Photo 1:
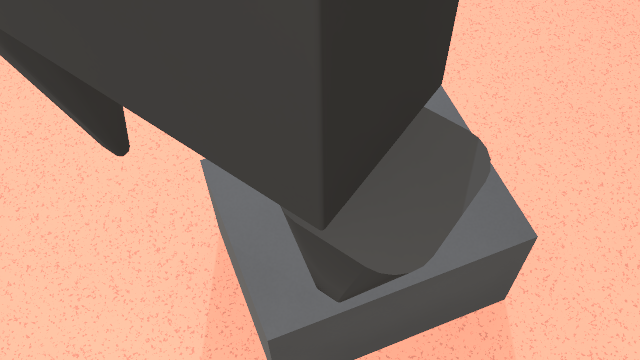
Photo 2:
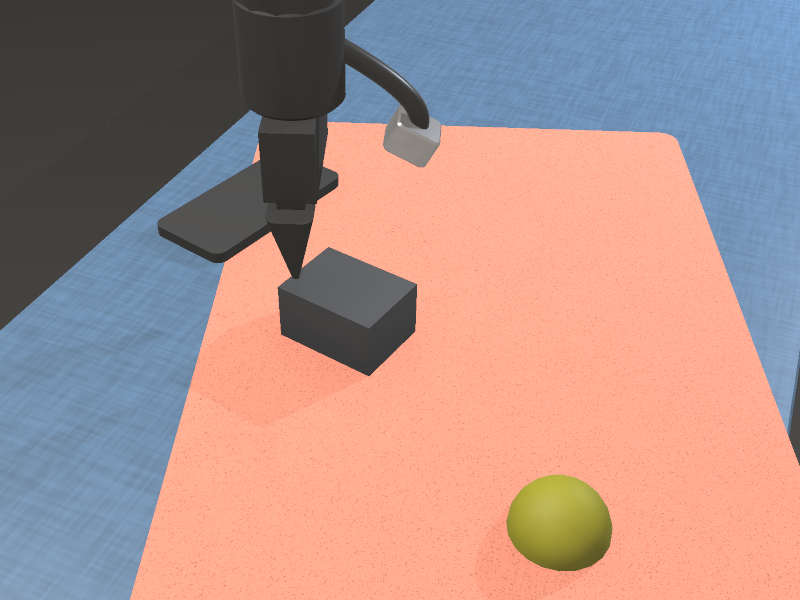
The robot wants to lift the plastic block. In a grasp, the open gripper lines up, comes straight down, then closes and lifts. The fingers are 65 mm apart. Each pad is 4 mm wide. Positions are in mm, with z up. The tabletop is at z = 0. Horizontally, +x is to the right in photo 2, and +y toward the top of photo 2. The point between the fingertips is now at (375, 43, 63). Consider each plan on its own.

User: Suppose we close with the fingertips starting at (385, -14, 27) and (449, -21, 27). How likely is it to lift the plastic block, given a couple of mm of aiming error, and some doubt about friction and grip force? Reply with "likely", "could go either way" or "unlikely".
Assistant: unlikely

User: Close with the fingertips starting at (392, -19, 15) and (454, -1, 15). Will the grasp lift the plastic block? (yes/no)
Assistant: no

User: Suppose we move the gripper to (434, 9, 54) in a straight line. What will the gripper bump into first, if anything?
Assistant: Nothing
